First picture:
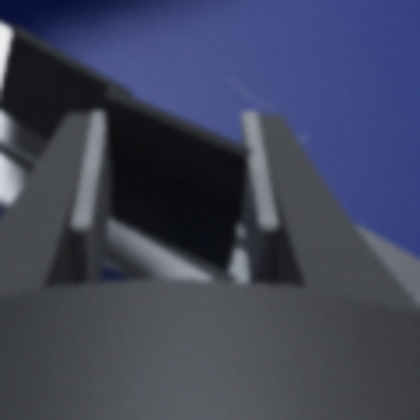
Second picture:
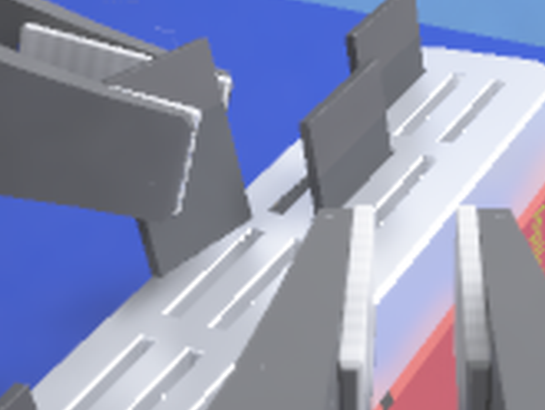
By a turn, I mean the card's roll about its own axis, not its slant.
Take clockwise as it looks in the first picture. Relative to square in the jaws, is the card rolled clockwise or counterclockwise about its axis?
Clockwise
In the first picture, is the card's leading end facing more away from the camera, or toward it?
Away
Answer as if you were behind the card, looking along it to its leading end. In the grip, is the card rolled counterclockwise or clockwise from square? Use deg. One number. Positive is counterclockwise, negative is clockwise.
-27.7
